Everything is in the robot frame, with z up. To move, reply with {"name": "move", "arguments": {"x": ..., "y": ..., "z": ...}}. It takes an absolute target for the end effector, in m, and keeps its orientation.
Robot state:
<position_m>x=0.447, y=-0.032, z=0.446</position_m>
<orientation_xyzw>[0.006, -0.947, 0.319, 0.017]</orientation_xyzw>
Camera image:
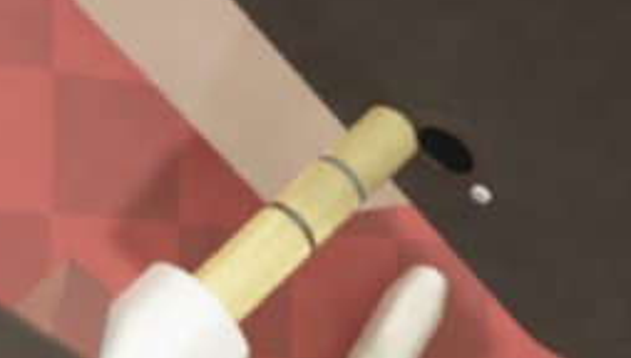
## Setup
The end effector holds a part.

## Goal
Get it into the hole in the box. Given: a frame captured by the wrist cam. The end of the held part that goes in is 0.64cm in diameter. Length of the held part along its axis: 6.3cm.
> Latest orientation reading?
[0.006, -0.947, 0.319, 0.017]
